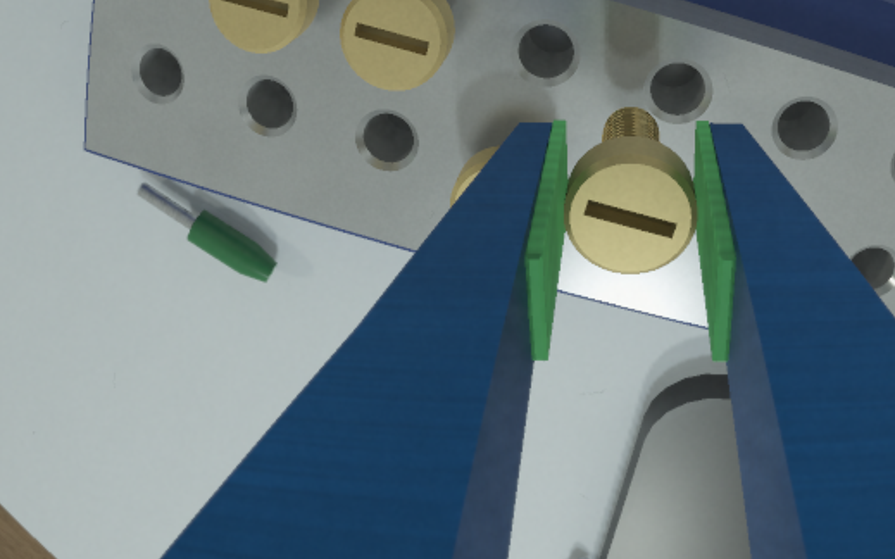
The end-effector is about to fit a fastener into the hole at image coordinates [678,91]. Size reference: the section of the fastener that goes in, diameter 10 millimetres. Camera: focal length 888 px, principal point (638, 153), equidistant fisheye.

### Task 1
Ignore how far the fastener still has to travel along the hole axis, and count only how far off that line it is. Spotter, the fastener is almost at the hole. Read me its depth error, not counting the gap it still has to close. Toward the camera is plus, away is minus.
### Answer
-3.2 mm
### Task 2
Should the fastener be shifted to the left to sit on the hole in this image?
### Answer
No
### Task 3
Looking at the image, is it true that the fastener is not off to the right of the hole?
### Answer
Yes
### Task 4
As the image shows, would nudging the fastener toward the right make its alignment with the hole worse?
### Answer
No
